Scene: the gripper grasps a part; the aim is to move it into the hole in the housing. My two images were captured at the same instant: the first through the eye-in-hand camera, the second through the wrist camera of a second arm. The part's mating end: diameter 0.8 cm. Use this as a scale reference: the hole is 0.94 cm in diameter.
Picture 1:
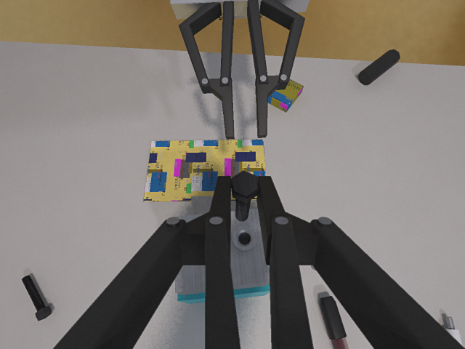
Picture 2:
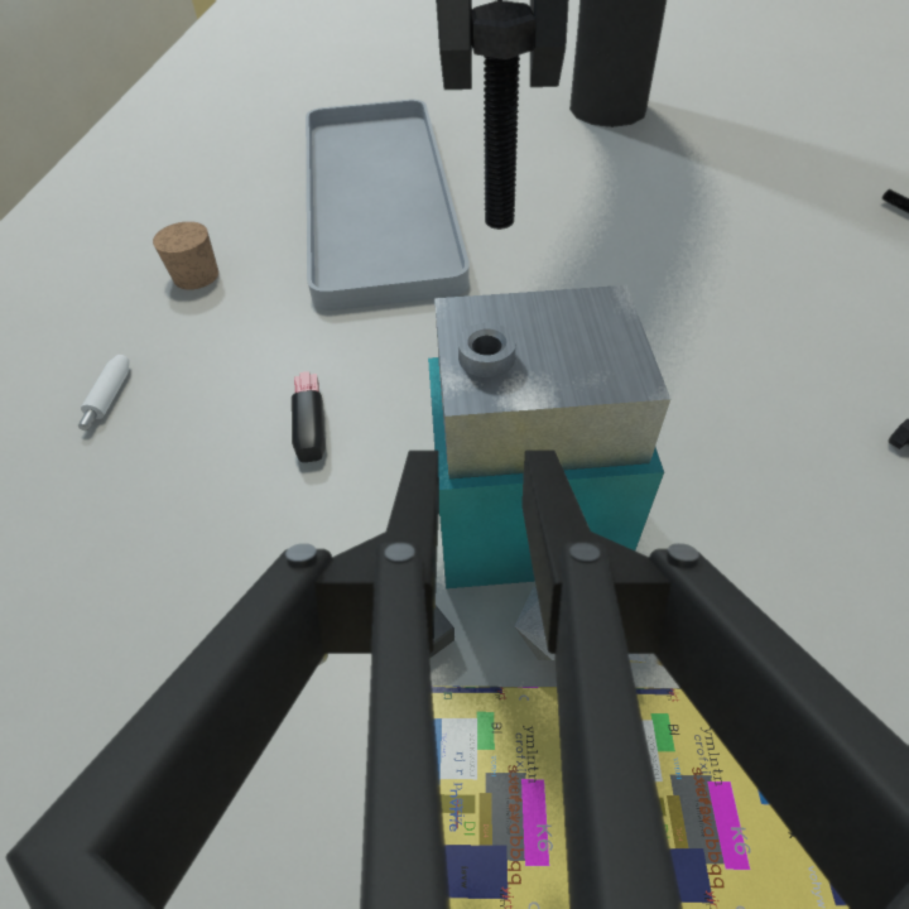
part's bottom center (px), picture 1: [241, 215]
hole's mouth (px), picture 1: [244, 237]
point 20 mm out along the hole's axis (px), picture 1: [245, 230]
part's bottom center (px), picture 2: [499, 221]
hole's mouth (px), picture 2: [487, 341]
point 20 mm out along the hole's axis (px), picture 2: [487, 290]
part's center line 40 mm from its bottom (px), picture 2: [501, 52]
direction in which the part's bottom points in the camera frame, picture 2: [0.04, 0.63, 0.78]
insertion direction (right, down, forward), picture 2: [0.03, 0.63, 0.78]
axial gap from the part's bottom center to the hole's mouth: 44 mm
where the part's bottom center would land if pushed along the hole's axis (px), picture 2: [496, 348]
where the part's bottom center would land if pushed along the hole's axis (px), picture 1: [240, 233]
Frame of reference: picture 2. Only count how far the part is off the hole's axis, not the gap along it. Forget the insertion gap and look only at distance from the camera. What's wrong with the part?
Too close to the camera.
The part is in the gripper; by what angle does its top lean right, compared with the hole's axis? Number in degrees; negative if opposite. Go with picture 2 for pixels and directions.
-0.7
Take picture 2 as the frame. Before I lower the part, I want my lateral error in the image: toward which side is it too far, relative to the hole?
The right.
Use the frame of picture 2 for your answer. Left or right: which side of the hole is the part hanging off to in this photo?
right
